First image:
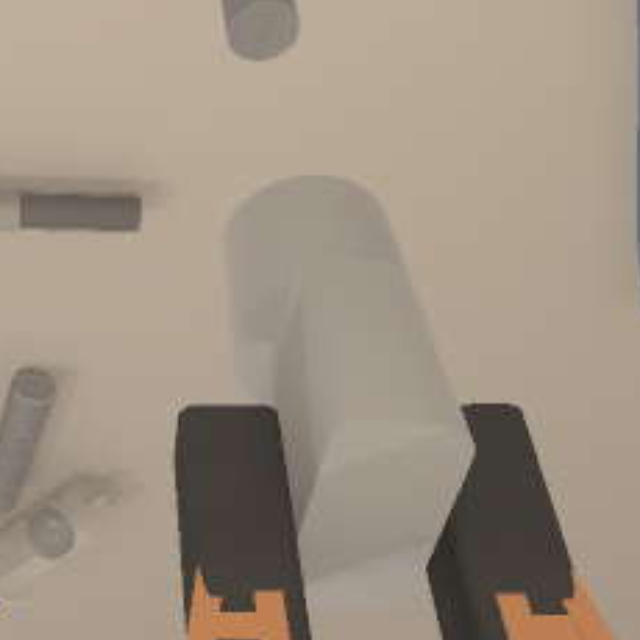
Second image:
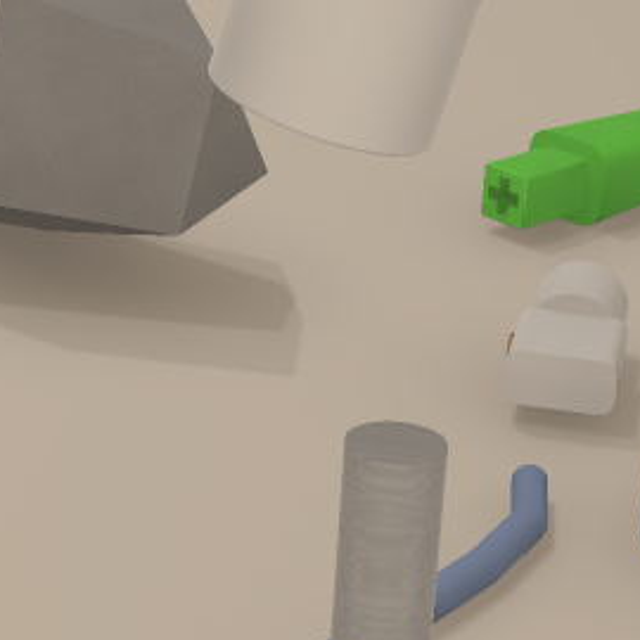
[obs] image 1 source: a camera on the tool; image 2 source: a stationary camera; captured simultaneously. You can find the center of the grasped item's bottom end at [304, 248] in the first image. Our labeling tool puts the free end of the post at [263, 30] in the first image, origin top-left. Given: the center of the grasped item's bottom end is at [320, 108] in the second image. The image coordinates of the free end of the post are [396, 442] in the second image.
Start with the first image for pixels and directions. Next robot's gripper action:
Swing the grasped item's back end 14° away from the camera, pivoting on its leading end. Move the grasped item 0.9 cm towards the camera. Then guide it straight on.
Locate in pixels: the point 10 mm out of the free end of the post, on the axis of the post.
[272, 80]
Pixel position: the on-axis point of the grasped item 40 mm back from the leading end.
[368, 502]
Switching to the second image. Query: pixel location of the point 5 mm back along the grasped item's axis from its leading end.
[339, 49]
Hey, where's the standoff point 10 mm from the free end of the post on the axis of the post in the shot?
[404, 334]
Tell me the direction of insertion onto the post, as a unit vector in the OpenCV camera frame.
[-0.10, 0.88, 0.47]
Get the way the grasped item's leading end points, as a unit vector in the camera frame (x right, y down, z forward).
[-0.34, 0.85, 0.40]
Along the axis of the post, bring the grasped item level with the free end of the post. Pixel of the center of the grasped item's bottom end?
[300, 446]
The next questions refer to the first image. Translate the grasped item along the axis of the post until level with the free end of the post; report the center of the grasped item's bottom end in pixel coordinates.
[273, 84]
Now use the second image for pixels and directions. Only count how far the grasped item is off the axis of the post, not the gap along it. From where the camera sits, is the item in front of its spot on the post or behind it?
in front
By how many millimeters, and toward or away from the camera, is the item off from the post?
2 mm toward the camera.
